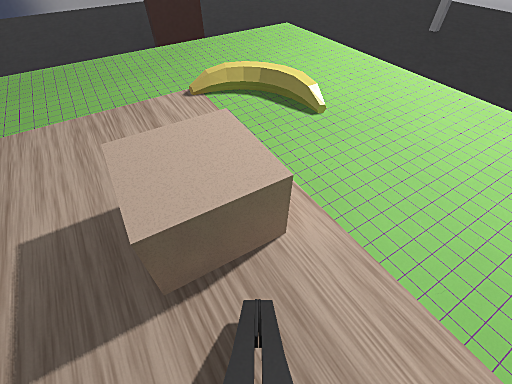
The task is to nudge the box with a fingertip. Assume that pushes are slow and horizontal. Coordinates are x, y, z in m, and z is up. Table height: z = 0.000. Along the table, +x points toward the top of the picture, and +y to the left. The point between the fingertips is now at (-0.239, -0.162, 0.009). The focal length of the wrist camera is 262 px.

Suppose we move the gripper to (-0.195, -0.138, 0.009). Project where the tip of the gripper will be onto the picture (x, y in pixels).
(220, 234)

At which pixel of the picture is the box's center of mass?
(198, 191)

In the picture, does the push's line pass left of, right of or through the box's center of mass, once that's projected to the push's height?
Through it

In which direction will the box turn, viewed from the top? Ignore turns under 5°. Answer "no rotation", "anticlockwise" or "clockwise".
no rotation

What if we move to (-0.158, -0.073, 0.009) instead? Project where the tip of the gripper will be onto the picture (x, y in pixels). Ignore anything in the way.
(138, 192)
